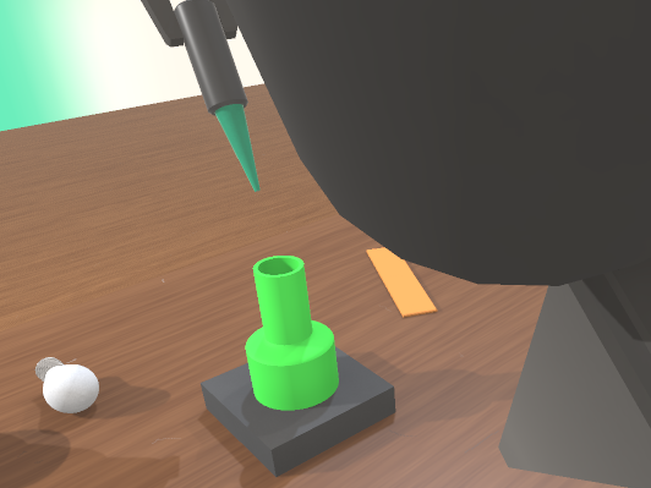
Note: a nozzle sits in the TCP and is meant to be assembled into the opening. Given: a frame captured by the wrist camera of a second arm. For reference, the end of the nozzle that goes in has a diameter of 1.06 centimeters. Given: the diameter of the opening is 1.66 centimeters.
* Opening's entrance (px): [278, 265]
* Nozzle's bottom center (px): [257, 190]
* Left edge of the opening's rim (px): [257, 268]
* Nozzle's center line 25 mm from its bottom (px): [234, 125]
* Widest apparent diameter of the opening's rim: 42 px
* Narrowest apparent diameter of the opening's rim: 17 px
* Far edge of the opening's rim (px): [277, 257]
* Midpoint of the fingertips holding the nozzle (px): [204, 38]
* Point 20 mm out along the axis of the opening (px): [271, 220]
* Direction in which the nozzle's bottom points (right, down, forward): [0.31, 0.95, 0.11]
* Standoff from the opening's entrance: 3.44 cm
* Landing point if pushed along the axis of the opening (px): [270, 273]

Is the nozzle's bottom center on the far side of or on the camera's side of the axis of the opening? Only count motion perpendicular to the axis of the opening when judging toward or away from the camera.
Camera's side

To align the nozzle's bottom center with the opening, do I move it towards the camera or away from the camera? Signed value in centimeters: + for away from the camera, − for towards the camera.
0.64

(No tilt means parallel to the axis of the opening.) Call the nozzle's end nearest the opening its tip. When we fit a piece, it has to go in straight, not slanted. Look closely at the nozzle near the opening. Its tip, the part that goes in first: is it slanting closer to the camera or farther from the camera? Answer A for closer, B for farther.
A

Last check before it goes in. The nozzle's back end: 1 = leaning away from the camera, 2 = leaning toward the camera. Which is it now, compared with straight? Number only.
1
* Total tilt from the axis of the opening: 30°
